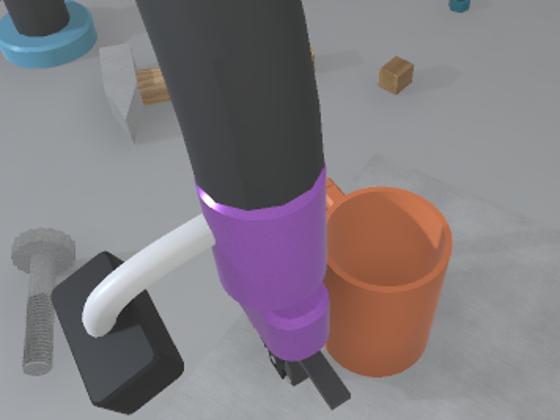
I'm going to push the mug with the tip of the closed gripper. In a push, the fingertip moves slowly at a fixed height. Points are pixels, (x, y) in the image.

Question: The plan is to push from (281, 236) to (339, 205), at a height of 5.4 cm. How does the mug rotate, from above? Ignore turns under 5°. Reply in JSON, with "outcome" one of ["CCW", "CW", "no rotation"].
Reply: {"outcome": "CW"}
